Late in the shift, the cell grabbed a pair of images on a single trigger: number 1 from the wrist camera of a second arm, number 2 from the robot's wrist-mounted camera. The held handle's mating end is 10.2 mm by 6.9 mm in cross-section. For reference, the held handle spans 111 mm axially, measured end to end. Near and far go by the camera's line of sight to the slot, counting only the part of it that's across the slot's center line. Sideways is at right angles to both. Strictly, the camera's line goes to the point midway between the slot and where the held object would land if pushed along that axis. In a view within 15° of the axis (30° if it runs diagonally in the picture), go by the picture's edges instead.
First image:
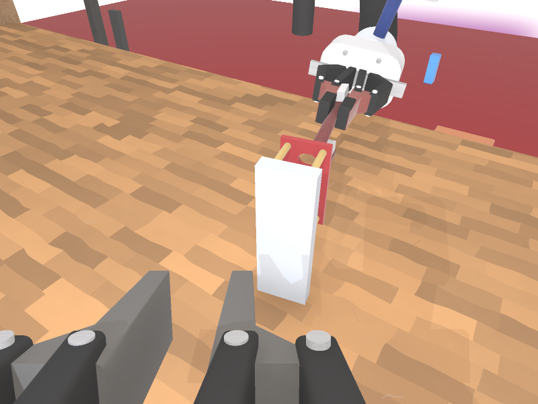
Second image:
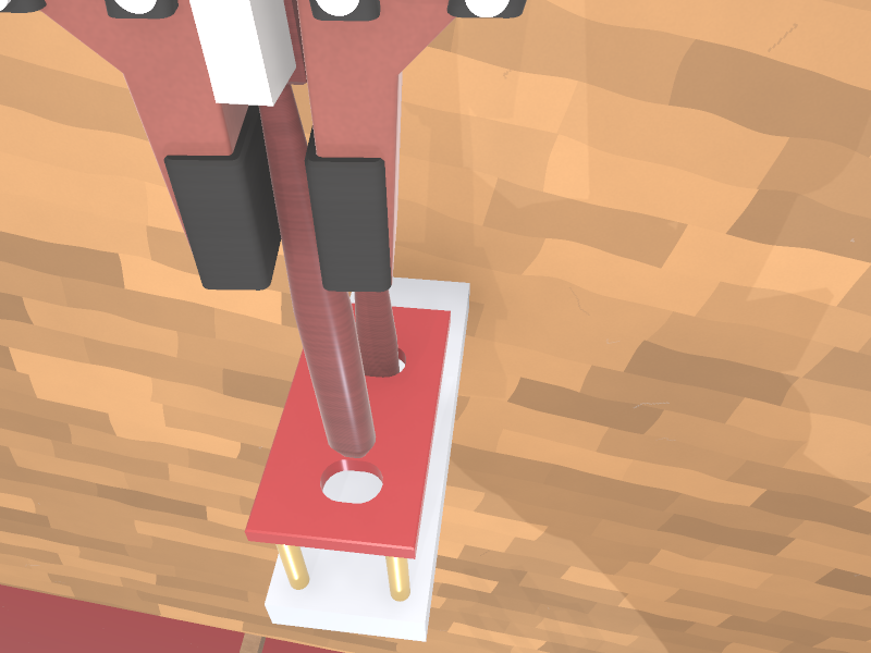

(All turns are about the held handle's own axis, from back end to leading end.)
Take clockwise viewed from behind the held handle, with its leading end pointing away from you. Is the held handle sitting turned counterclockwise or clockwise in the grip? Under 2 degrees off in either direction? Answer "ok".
clockwise
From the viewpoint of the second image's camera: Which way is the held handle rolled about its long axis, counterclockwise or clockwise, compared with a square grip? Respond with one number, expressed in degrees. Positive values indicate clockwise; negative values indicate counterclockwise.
9
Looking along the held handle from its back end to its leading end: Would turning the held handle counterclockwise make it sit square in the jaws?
yes
